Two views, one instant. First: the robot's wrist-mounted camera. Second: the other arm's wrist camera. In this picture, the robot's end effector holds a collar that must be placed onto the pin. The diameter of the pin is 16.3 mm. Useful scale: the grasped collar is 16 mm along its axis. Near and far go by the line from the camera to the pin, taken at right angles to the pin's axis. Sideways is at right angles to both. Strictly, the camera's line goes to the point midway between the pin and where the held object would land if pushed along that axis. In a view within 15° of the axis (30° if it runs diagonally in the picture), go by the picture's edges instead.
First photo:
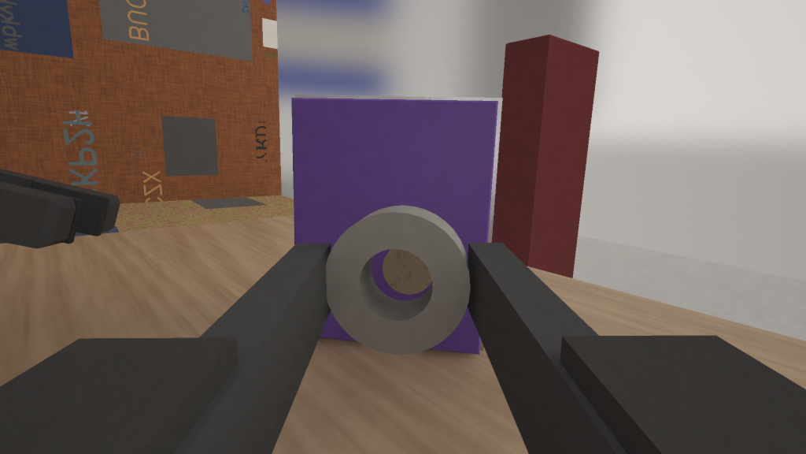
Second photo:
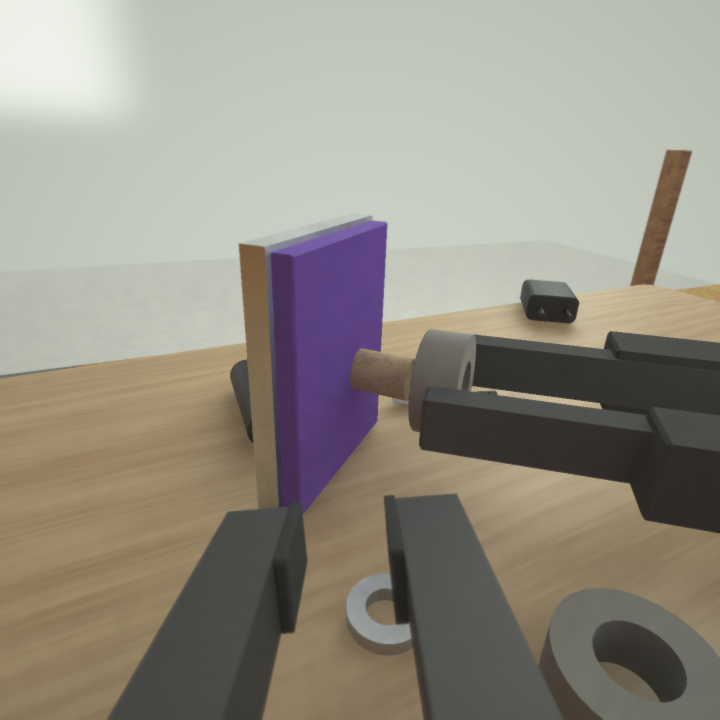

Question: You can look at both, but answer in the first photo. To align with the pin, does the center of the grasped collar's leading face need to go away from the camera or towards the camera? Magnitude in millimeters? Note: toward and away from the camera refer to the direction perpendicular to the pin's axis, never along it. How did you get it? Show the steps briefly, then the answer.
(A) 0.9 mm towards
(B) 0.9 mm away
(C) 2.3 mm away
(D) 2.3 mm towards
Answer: The first photo: leading end at [403, 269], pin at [408, 269]
The second photo: leading end at [423, 380], pin at [410, 379]
Let g be the gap along the axis, d the offset away from the first photo's camera, and s the offset to the right in the first photo
s ≈ -1.3 mm
In the first photo it looks 0.7 mm out along the axis: 0.32 g + 0.95 d + 0.02 s = 0.7
In the second photo it looks 4.4 mm out along the axis: 0.97 g + 0.01 d + 0.25 s = 4.4
Solving: g = 4.9 mm, d = -0.9 mm
Answer: B
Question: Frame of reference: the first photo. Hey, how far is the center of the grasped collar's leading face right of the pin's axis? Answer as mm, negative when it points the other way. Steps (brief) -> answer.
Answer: Leading end at [403, 269], pin at [408, 269]
Gap along the axis ≈ 4.9 mm
Pushed straight on, it lands at [405, 264]
Its miss has a component of 4.3 px left
Scale that way ≈ 3.23 px/mm
Offset = 4.3 / 3.23 = 1.3 mm
Answer: -1.3
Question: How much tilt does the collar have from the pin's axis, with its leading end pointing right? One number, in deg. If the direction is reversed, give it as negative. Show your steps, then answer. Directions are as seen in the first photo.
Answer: Leading end at [403, 269]
10 mm back along its center line: [398, 279]
If it were straight, that would be at [397, 280]
The difference has a component of 0.6 px right
At about 3.65 px/mm, that's 0.6 / 3.65 = 0.2 mm
Its rear end leans asin(0.2 / 10) = 1° that way, so its leading end points left
Answer: -1
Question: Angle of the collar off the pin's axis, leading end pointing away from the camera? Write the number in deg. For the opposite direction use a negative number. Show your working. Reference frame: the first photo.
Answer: Leading end at [403, 269]
10 mm back along its center line: [398, 279]
If it were straight, that would be at [397, 280]
The difference has a component of 1.3 px towards the camera
At about 3.44 px/mm, that's 1.3 / 3.44 = 0.4 mm
Its rear end leans asin(0.4 / 10) = 2° that way, so its leading end points away from the camera
Answer: +2
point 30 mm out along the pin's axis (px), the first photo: [390, 305]
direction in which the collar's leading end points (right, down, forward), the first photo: [0.13, -0.16, 0.98]
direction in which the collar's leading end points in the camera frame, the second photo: [-0.93, -0.16, 0.33]
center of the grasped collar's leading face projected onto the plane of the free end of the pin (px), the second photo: [410, 377]
